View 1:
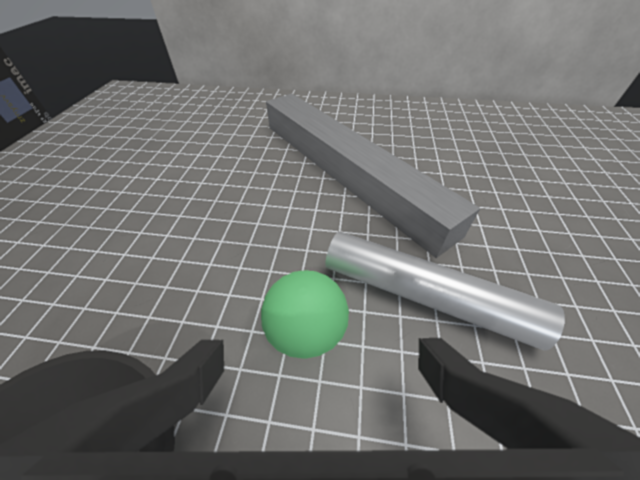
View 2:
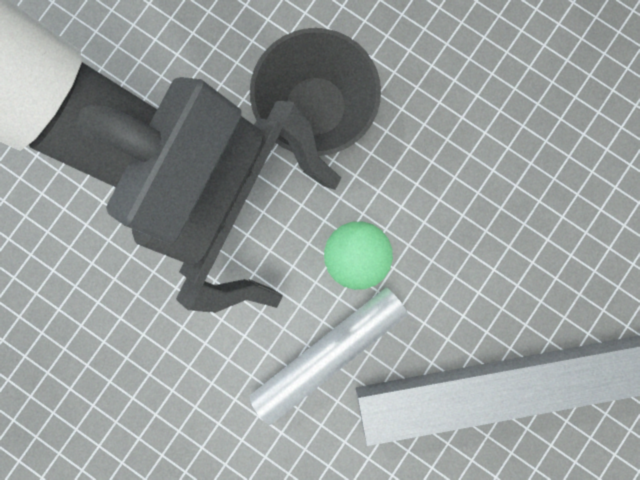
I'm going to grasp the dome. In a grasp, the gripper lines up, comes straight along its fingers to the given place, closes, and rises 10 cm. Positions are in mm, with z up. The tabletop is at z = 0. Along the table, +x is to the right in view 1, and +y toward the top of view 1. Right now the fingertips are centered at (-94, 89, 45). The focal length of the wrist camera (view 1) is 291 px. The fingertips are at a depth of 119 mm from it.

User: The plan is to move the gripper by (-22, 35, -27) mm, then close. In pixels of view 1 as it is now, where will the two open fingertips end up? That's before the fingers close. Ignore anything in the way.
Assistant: (210, 310) and (352, 308)

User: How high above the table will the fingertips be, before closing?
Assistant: 18 mm

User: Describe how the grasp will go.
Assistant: It slips out of the fingers as they lift.
